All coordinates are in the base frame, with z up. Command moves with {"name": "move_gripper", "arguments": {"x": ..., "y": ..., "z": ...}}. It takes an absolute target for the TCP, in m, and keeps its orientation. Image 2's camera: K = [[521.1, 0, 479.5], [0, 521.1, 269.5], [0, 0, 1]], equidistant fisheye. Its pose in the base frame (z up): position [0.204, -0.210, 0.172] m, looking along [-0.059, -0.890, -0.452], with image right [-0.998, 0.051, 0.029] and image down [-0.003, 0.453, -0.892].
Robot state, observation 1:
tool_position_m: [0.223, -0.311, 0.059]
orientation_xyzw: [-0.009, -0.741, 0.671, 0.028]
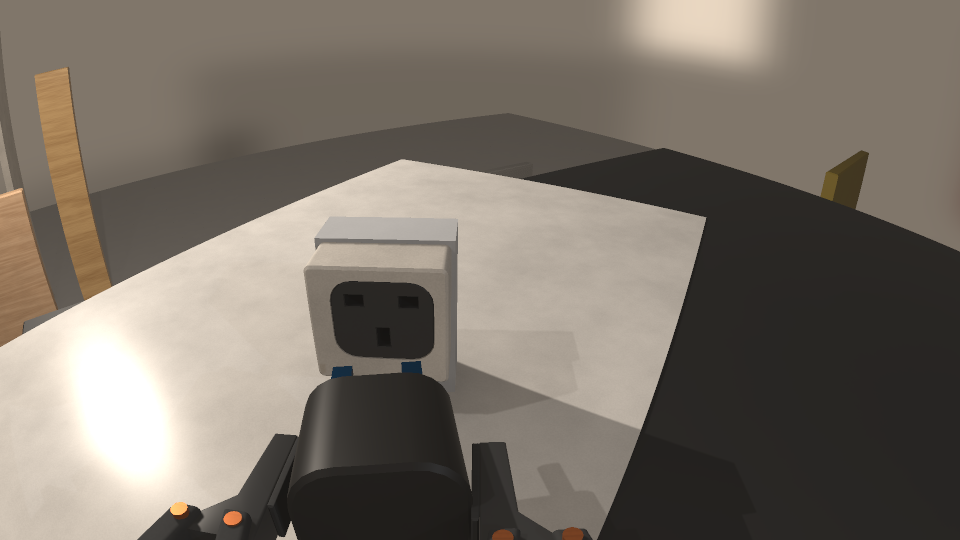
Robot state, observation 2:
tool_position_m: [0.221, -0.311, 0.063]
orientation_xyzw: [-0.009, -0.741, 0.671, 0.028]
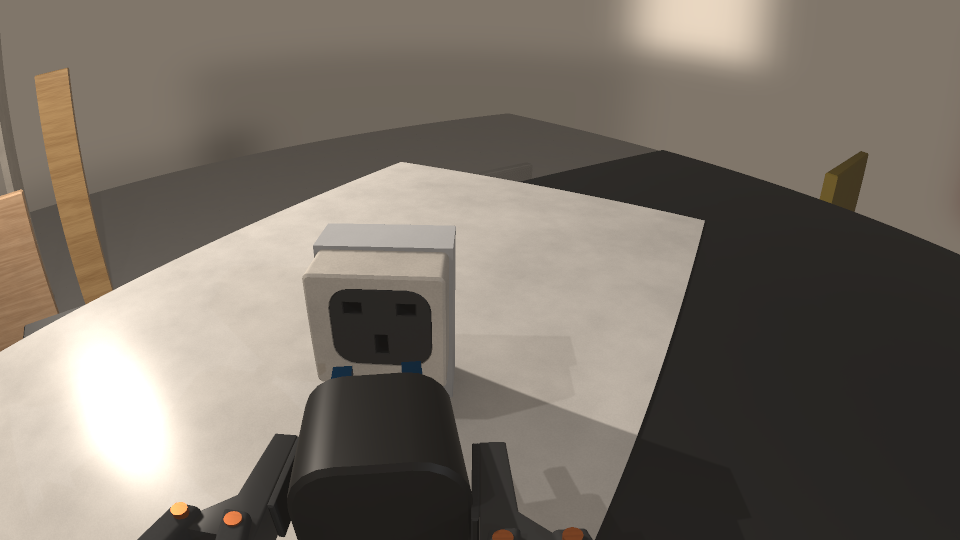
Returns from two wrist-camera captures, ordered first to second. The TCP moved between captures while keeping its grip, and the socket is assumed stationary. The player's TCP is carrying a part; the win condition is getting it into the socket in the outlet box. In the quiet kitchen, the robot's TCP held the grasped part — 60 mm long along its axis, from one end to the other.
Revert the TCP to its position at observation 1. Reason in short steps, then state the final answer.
Now at [0.221, -0.311, 0.063]
Move by [0.002, 0.000, -0.004]
x: 0.221 + 0.002 = 0.223
y: -0.311 + 0.000 = -0.311
z: 0.063 - 0.004 = 0.059
Answer: {"name": "move_gripper", "arguments": {"x": 0.223, "y": -0.311, "z": 0.059}}
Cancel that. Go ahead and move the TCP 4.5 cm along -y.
{"name": "move_gripper", "arguments": {"x": 0.221, "y": -0.356, "z": 0.063}}
